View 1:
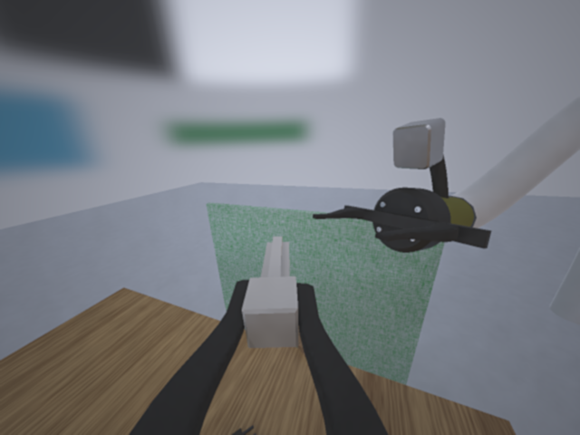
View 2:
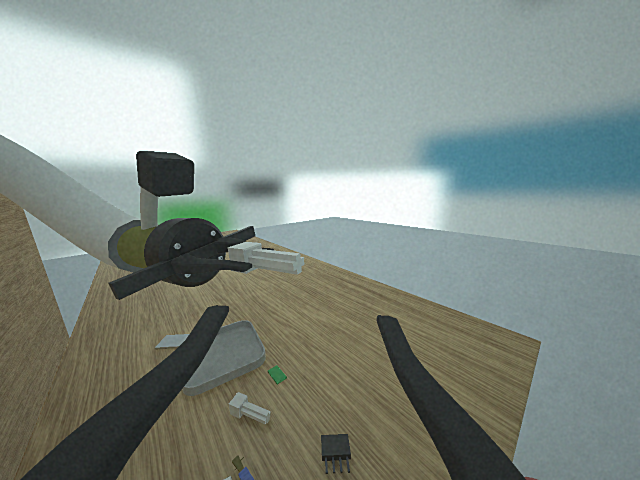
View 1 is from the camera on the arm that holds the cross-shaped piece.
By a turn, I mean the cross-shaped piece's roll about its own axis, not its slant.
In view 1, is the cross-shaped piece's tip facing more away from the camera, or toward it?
Away
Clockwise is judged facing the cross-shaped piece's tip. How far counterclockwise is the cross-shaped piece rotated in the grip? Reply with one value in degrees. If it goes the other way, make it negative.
-7
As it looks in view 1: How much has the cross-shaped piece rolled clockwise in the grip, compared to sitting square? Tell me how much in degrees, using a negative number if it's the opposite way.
-7
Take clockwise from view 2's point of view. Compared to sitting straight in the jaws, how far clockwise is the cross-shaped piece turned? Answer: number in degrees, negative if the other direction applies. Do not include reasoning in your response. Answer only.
7
